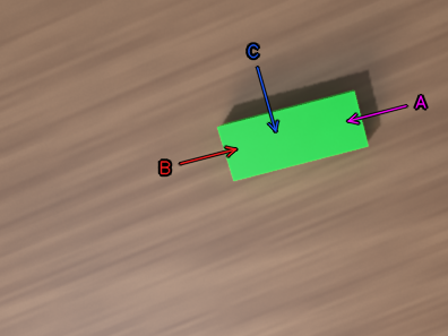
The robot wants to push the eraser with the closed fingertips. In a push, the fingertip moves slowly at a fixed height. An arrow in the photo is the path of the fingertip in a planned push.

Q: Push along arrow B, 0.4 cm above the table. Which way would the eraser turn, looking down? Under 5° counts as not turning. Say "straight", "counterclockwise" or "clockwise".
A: straight
